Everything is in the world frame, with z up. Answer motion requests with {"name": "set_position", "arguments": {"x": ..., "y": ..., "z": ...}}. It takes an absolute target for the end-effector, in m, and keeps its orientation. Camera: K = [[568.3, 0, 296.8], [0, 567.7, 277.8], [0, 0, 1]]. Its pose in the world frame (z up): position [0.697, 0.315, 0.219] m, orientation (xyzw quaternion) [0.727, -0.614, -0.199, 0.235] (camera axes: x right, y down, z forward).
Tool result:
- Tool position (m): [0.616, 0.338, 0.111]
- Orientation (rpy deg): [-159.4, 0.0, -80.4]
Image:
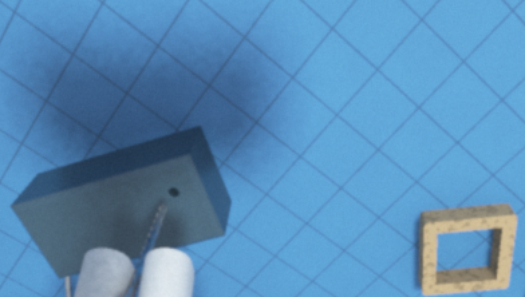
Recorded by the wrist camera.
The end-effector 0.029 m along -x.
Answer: {"name": "set_position", "arguments": {"x": 0.587, "y": 0.338, "z": 0.111}}
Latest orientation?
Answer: [-159.4, 0.0, -80.4]
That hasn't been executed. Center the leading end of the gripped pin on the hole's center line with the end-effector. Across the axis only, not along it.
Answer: {"name": "set_position", "arguments": {"x": 0.614, "y": 0.337, "z": 0.111}}
